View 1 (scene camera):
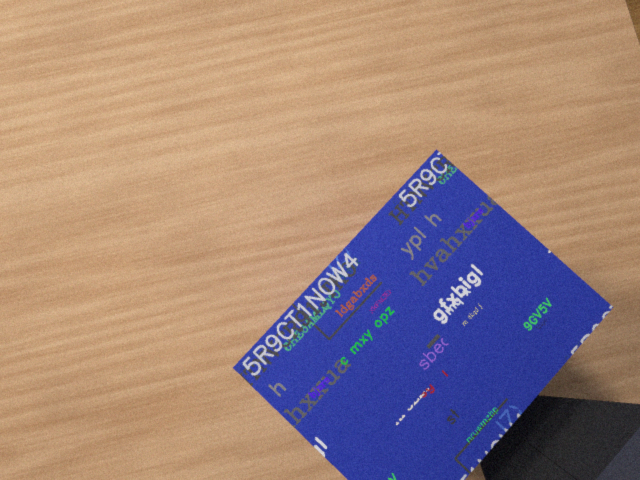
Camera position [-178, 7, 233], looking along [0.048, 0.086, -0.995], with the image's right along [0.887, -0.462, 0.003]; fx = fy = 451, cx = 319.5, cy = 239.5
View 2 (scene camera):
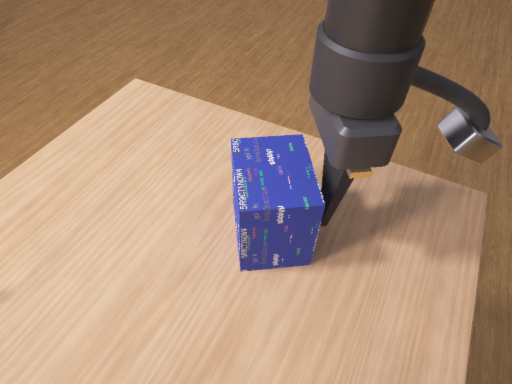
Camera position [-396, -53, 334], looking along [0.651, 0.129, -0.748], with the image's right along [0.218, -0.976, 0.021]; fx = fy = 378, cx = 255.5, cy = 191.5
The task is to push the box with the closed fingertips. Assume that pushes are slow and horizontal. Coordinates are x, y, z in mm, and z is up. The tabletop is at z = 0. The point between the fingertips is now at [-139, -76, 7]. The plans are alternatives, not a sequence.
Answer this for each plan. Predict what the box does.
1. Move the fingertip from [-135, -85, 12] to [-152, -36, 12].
It slides along with almost no turn.
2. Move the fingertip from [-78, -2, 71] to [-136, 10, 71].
It slides, and turns counterclockwise by about 15° (seen from above).
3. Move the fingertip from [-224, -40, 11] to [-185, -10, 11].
It slides, and turns clockwise by about 20° (seen from above).
